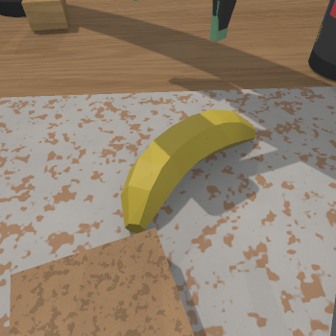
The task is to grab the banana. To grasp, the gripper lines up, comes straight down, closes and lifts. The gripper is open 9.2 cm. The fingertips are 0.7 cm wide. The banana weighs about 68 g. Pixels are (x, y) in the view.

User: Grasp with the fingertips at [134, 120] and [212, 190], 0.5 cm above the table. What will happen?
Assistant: It's held firmly, and lifts cleanly.
